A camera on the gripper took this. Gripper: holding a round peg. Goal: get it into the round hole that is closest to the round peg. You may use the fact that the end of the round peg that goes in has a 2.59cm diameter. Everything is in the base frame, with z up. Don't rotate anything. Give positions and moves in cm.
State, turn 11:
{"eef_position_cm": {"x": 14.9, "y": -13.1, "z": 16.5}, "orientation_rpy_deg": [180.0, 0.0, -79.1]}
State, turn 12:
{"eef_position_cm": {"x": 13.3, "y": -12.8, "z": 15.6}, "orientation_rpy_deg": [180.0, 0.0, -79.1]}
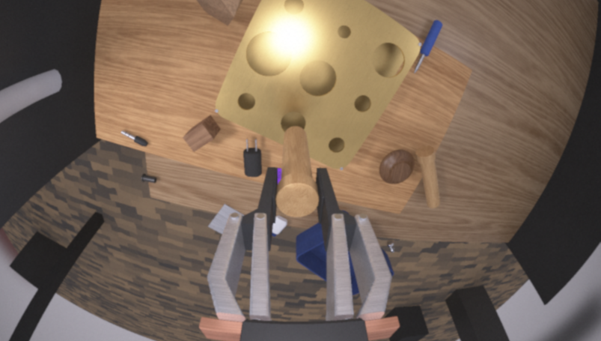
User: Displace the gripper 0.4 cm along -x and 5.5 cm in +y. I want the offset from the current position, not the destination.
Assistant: {"x": -0.4, "y": 5.5, "z": 0.0}
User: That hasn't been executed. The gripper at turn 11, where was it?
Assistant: {"x": 14.9, "y": -13.1, "z": 16.5}
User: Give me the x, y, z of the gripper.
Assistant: {"x": 13.3, "y": -12.8, "z": 15.6}
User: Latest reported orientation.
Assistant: [180.0, 0.0, -79.1]
